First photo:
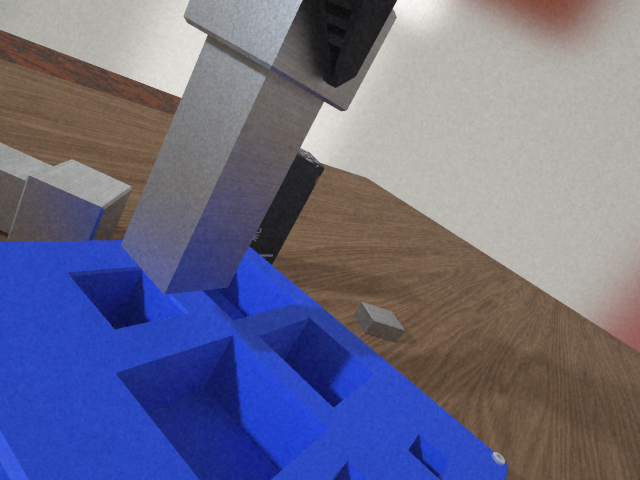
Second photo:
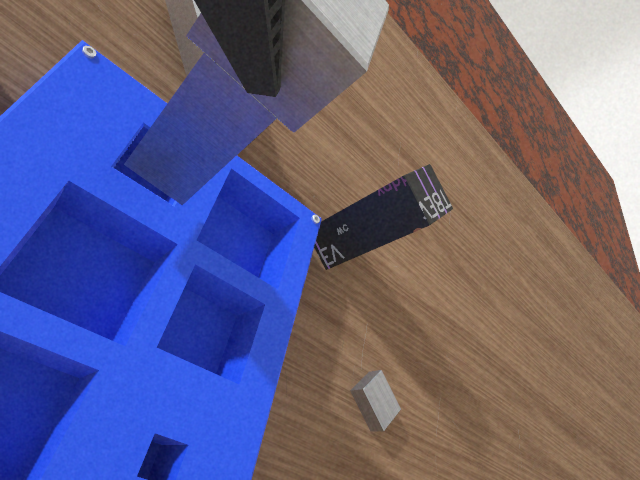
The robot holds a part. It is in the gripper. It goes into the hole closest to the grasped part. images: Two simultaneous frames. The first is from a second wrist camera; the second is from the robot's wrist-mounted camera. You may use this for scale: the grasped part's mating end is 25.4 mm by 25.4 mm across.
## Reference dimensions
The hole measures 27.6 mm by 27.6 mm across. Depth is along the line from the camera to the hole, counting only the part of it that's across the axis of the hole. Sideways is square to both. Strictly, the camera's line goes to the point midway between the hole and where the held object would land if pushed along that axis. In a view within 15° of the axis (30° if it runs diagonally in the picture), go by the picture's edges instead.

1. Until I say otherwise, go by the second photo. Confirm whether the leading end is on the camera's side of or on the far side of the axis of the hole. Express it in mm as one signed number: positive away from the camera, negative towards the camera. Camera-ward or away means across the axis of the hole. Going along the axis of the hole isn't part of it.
-10.9

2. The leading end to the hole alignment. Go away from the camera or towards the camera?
Away

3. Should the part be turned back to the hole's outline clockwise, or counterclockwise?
counterclockwise

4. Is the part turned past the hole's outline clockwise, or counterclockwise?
clockwise

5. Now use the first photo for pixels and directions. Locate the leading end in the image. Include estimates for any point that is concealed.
(176, 267)

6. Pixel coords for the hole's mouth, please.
(131, 293)

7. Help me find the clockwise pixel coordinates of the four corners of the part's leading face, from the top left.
(120, 245), (185, 245), (227, 287), (164, 294)

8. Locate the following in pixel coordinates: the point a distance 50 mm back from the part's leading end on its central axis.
(241, 127)

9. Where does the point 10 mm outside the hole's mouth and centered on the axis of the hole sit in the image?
(141, 270)

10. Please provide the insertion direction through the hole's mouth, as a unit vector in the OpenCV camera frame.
[-0.48, 0.83, 0.28]

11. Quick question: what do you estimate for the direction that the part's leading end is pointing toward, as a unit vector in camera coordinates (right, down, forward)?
[-0.48, 0.83, 0.28]

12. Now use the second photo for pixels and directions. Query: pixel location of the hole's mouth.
(158, 164)

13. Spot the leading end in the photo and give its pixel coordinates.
(169, 164)

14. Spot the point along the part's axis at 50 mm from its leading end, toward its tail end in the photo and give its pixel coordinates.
(232, 92)

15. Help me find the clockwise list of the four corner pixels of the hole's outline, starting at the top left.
(144, 125), (196, 161), (173, 204), (113, 166)

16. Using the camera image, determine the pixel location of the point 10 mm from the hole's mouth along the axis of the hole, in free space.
(167, 153)

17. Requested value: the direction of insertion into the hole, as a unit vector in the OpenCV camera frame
[-0.65, 0.34, 0.68]

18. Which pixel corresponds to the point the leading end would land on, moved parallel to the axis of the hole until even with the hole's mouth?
(151, 184)

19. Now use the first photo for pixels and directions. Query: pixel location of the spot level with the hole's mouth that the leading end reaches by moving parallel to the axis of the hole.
(154, 313)

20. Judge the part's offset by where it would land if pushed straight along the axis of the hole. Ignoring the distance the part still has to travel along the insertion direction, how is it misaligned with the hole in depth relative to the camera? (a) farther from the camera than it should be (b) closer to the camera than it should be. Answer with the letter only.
b

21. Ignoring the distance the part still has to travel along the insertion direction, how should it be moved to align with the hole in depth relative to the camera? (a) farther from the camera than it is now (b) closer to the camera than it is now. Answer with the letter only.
a
